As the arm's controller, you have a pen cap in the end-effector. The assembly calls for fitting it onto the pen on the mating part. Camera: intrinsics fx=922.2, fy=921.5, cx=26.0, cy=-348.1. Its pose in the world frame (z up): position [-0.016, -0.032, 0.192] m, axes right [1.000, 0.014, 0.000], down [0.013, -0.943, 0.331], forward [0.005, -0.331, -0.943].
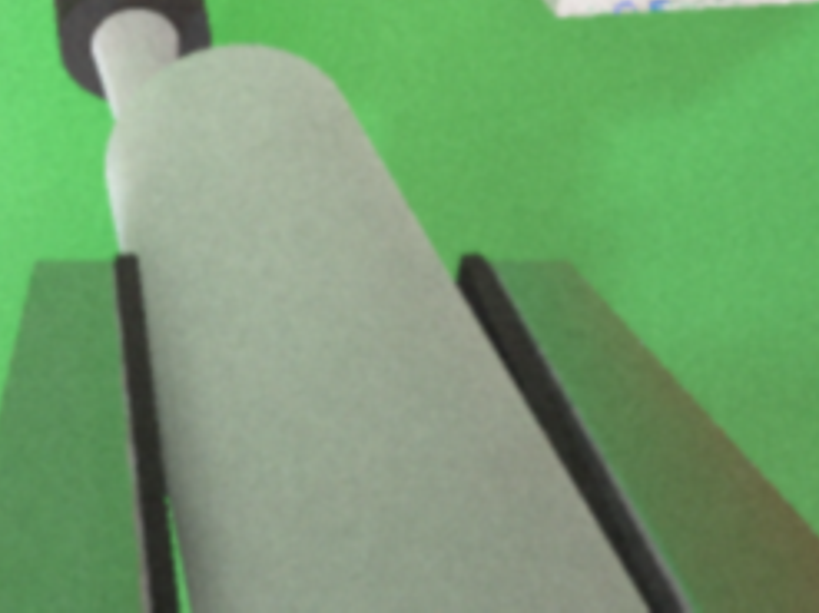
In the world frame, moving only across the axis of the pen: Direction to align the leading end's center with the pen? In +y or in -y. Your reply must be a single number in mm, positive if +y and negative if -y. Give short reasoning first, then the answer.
Move right ≈ -5.9 mm, along [0.98, 0.22, 0.00]
Move away from the camera ≈ -0.2 mm, along [0.22, -0.98, 0.00]
y: -5.9 × 0.22 + -0.2 × -0.98 = -1.1 mm
=> -1.1

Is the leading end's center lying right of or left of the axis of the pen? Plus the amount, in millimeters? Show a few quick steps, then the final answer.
Leading end at (230, 155), pen at (148, 129)
Gap along the axis ≈ 3.3 mm
Pushed straight on, it lands at (222, 120)
Its miss has a component of 74.5 px right
Scale that way ≈ 12.57 px/mm
Offset = 74.5 / 12.57 = 5.9 mm
=> Right, 5.9 mm

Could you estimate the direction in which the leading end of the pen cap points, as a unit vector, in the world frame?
[-0.06, -0.13, -0.99]

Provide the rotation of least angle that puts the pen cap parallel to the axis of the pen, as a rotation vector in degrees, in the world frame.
[8, -3, 0]

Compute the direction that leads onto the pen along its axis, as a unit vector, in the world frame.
[0.00, 0.00, -1.00]

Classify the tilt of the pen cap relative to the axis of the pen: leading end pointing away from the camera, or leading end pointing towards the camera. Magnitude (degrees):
Away, 7°

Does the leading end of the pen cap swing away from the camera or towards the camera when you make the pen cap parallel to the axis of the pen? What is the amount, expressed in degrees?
Towards, 7°

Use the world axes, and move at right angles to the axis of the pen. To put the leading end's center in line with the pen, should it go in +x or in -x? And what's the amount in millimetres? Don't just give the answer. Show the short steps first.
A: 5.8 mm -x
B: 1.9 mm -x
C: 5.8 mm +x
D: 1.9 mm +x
Move right ≈ -5.9 mm, along [0.98, 0.22, 0.00]
Move away from the camera ≈ -0.2 mm, along [0.22, -0.98, 0.00]
x: -5.9 × 0.98 + -0.2 × 0.22 = -5.8 mm
=> A

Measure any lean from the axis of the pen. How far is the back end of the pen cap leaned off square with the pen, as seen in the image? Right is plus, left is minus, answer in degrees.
5°

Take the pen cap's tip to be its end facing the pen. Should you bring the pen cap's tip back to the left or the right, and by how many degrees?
The right, 5°

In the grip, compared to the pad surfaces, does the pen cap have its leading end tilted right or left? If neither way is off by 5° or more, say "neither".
neither

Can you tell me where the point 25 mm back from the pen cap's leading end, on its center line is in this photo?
(371, 523)

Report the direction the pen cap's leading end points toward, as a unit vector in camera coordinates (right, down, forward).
[-0.06, -0.20, 0.98]

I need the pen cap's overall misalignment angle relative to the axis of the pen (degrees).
8°
